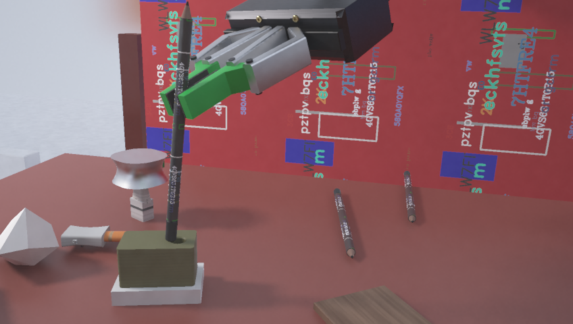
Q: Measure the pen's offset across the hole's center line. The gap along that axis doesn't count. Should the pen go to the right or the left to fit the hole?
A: It should go to the right.

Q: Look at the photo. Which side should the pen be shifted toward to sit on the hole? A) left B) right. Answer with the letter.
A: B

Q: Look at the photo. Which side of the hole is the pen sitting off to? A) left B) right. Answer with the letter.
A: A

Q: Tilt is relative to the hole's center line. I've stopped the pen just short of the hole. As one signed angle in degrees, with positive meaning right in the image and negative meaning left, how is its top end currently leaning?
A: 6°

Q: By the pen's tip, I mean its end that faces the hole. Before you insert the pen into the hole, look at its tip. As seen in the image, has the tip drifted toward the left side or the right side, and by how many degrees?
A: The left side, 6 degrees

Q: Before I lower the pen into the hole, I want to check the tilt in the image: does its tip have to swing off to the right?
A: Yes

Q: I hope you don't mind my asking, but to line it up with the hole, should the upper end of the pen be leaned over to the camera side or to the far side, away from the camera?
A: Far side

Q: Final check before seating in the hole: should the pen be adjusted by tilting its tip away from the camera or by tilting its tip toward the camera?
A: It should be adjusted by tilting its tip 2° toward the camera.
